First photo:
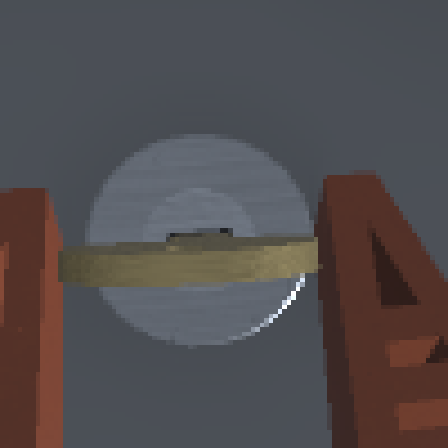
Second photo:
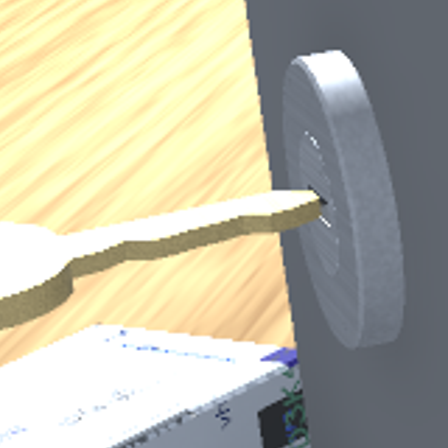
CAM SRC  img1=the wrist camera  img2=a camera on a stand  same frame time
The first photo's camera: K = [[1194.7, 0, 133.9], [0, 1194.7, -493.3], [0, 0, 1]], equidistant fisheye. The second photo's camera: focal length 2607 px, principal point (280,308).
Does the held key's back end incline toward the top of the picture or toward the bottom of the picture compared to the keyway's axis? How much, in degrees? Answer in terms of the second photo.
down, 1.0°

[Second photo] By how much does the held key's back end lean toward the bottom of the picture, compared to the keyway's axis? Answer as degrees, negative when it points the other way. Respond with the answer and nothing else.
+1.0

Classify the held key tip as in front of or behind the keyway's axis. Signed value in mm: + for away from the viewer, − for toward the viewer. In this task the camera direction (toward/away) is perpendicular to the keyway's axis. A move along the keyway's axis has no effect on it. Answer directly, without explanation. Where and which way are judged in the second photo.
-0.1

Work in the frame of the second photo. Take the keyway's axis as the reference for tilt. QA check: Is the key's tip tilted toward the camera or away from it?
The tip is tilted 1.9° away from the camera.
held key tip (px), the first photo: (198,241)
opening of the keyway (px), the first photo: (199,240)
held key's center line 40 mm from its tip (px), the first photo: (187,262)
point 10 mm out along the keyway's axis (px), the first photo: (200,245)
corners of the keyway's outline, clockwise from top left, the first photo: (164,234), (231,228), (233,246), (166,253)
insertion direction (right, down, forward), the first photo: [0.04, 0.53, 0.85]
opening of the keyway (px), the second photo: (319,204)
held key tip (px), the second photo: (317,204)
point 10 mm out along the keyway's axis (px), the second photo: (216,225)
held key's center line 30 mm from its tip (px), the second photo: (5,271)
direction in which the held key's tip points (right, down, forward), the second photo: [0.96, -0.21, 0.20]
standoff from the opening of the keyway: 0.2 mm
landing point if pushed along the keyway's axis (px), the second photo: (319,203)
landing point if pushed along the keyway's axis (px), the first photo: (198,241)
